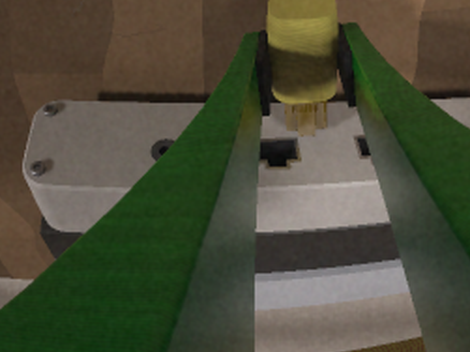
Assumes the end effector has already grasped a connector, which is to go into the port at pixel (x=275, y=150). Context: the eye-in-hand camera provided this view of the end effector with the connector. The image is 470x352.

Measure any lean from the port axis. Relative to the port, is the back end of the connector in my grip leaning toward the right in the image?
No
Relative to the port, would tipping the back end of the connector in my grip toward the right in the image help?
Yes
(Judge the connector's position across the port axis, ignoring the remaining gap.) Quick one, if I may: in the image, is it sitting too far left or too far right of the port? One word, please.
right
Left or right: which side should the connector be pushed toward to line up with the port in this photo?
left
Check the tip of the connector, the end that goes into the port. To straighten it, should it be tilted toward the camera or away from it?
Toward the camera
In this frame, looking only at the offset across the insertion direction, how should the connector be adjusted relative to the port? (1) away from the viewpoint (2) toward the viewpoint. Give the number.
2
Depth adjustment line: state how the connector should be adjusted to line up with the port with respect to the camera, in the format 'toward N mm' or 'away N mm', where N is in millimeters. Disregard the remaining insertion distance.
toward 10.2 mm
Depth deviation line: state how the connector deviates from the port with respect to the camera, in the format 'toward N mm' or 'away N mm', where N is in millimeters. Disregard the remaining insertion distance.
away 10.2 mm
